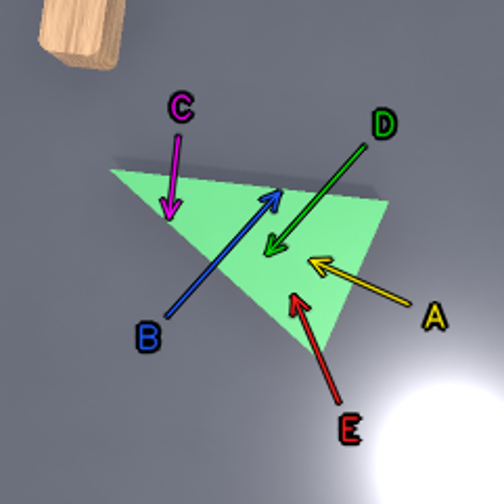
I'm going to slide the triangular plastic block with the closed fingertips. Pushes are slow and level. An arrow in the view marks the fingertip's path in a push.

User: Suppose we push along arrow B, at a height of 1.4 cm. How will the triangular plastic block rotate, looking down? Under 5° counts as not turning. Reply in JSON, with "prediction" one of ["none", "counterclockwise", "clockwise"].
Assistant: {"prediction": "clockwise"}
